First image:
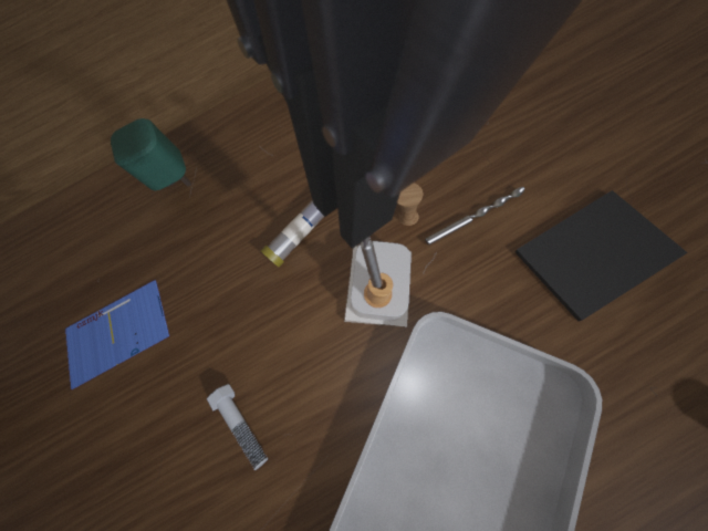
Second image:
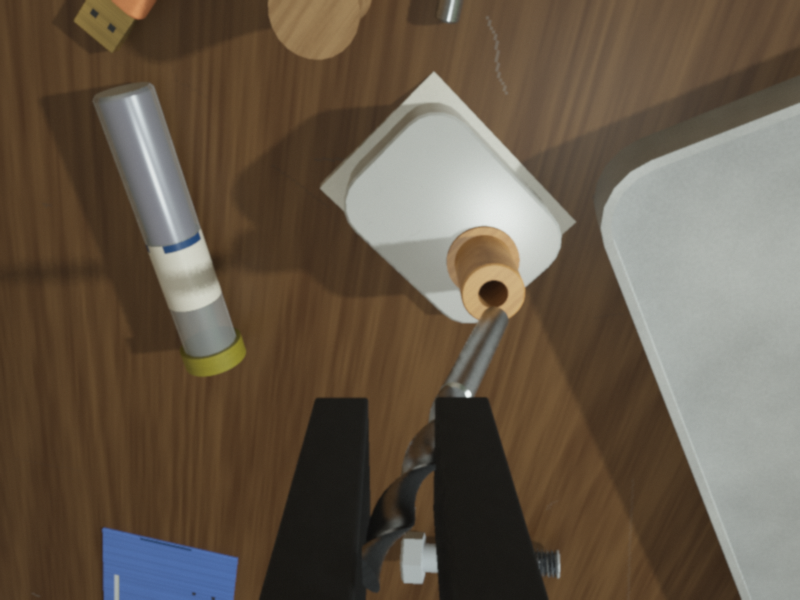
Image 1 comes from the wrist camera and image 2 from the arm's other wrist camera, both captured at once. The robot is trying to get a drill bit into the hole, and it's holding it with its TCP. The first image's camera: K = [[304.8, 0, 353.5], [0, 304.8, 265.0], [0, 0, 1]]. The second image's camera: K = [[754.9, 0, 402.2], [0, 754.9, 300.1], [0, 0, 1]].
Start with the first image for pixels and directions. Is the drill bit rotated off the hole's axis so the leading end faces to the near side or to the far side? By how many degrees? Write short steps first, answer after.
Leading end at x=377, y=283
30 mm back along its center line: x=369, y=253
If it were straight, that would be at x=381, y=265
The difference has a component of 10.2 px to the far side
At about 1.92 px/mm, that's 10.2 / 1.92 = 5.3 mm
Its back end leans asin(5.3 / 30) = 10° that way, so its leading end points to the near side
=> near side, 10°
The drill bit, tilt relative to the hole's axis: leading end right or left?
right
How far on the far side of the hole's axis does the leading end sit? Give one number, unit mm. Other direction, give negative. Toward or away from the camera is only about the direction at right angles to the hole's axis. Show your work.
The first image: leading end at x=377, y=283, hole at x=380, y=284
The second image: leading end at x=495, y=318, hole at x=493, y=294
Let g be the gap along the axis, d the offset away from the first image's camera, and s the offset to the right in the first image
s ≈ -2.0 mm
In the first image it looks -0.5 mm out along the axis: 0.3 g + 0.95 d + 0.02 s = -0.5
In the second image it looks 5.3 mm out along the axis: 0.39 g - 0.88 d - 0.26 s = 5.3
Solving: g = 6.5 mm, d = -2.5 mm
=> -2.5
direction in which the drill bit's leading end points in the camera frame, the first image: [0.20, 0.55, 0.81]
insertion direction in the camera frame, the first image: [0.00, 0.34, 0.94]
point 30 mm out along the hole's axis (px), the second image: x=511, y=351
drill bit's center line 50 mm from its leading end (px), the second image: x=436, y=433
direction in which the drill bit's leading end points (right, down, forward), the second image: [0.30, -0.36, 0.88]
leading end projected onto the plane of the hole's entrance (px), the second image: x=491, y=306
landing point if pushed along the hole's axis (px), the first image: x=376, y=287
